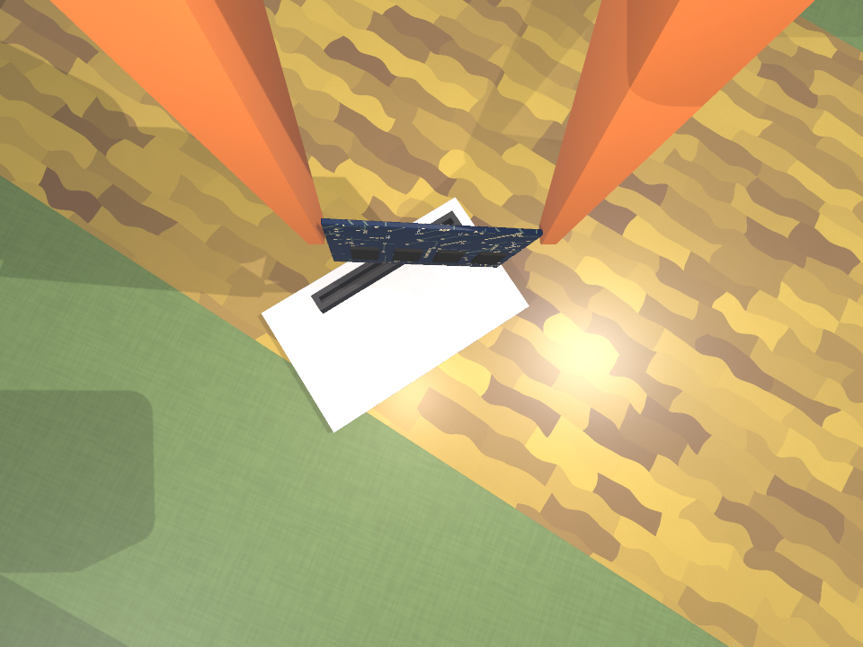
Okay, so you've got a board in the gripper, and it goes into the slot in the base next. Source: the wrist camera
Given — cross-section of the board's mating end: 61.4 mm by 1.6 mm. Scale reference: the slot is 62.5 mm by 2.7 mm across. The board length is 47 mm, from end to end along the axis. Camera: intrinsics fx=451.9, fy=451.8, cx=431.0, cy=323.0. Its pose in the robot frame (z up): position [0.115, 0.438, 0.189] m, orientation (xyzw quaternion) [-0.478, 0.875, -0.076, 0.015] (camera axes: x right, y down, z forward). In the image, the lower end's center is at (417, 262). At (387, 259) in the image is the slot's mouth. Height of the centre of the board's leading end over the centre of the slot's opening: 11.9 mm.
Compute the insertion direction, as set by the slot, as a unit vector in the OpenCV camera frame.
[-0.05, 0.15, 0.99]
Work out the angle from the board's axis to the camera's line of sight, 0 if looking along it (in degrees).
13.6°
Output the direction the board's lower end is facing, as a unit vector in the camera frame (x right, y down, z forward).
[-0.14, 0.08, 0.99]
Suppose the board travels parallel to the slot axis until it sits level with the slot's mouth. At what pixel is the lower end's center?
(416, 270)
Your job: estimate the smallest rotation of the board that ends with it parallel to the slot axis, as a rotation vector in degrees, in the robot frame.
[-2, 6, 0]
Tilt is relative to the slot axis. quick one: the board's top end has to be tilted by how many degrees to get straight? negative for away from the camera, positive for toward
-4.3°
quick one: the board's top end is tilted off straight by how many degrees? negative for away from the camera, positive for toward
+4.3°
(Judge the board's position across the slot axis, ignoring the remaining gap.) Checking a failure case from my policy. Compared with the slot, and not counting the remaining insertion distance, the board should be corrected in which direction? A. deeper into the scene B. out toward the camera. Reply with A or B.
A
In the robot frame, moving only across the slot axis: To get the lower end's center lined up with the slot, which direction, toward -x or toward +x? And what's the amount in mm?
+x, 10.3 mm
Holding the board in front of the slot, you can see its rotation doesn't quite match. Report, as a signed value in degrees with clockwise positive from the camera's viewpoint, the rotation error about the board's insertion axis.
+33.1 degrees
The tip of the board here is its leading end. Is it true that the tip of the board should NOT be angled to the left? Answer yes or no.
yes
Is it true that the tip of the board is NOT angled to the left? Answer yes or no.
no
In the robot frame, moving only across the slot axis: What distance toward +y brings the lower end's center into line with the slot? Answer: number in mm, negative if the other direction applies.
7.3
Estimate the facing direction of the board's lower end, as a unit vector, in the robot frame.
[0.11, 0.04, -0.99]
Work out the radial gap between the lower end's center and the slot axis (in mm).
12.6 mm
